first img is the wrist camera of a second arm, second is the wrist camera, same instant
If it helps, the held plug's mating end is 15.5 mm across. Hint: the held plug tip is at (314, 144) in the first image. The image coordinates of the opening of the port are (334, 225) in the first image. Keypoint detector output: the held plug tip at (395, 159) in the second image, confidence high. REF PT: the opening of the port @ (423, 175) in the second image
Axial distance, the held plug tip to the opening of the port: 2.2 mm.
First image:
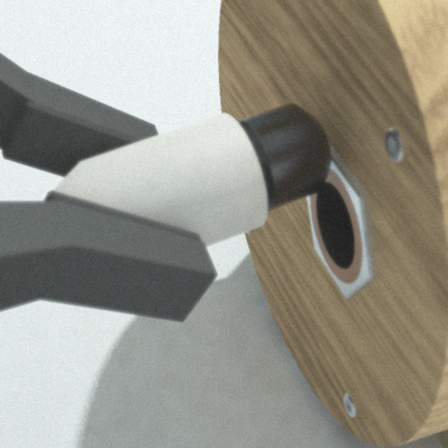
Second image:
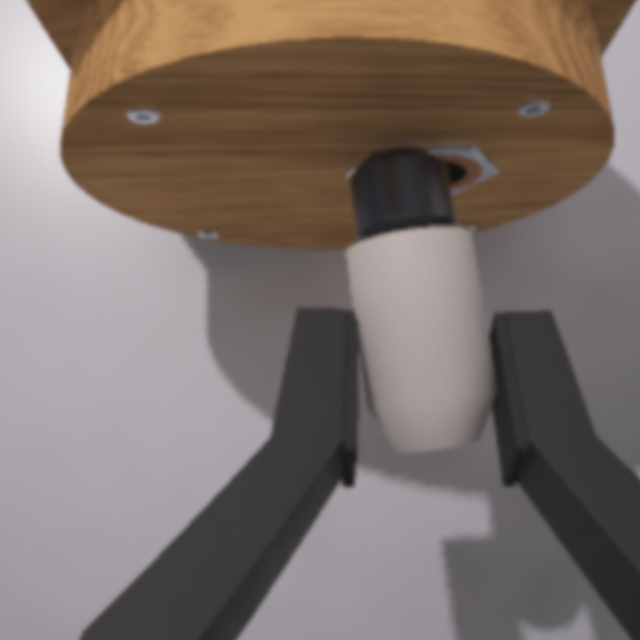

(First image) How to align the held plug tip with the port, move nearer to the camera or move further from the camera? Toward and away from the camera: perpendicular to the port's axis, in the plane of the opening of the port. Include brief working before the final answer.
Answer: The first image: tip at (314, 144), port at (334, 225)
The second image: tip at (395, 159), port at (423, 175)
Let g be the gap along the axis, d the offset away from the first image's camera, and s the offset downward in the first image
s ≈ -14.3 mm
In the first image it looks 0.0 mm out along the axis: 0.93 g + 0.37 d + 0.02 s = 0.0
In the second image it looks -4.3 mm across the axis (right is positive): -0.82 d + 0.57 s = -4.3
Solving: g = 2.2 mm, d = -4.7 mm
Final answer: further
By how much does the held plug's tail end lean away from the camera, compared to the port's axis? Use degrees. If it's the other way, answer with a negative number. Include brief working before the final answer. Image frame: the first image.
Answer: Tip at (314, 144)
30 mm back along its center line: (150, 203)
If it were straight, that would be at (143, 185)
The difference has a component of 1.5 px nearer to the camera
At about 1.09 px/mm, that's 1.5 / 1.09 = 1.4 mm
Its tail end leans asin(1.4 / 30) = 3° that way, so its tip points further from the camera
Final answer: -3
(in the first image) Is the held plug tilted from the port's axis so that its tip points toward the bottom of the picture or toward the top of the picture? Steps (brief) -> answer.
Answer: Tip at (314, 144)
30 mm back along its center line: (150, 203)
If it were straight, that would be at (143, 185)
The difference has a component of 19.3 px toward the bottom of the picture
At about 6.32 px/mm, that's 19.3 / 6.32 = 3.1 mm
Its tail end leans asin(3.1 / 30) = 6° that way, so its tip points toward the top of the picture
Final answer: up
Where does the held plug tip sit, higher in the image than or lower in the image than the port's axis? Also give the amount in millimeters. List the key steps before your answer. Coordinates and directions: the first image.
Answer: Tip at (314, 144), port at (334, 225)
Gap along the axis ≈ 2.2 mm
Pushed straight in, it lands at (326, 141)
Its miss has a component of 83.9 px toward the top of the picture
Scale that way ≈ 5.86 px/mm
Offset = 83.9 / 5.86 = 14.3 mm
Final answer: 14.3 mm higher
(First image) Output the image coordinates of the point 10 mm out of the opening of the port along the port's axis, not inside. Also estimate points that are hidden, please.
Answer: (282, 239)
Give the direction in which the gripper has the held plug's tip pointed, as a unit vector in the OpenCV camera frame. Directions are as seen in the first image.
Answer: [0.90, -0.36, 0.23]
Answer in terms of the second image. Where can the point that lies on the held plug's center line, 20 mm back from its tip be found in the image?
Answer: (414, 282)
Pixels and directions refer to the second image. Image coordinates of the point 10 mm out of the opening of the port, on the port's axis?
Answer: (427, 229)
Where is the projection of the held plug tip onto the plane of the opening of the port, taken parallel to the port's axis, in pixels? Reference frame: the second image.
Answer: (394, 146)
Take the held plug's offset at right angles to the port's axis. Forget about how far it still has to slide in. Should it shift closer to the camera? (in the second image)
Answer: No
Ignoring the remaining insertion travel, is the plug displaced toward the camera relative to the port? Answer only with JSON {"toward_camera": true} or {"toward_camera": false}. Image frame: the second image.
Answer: {"toward_camera": true}
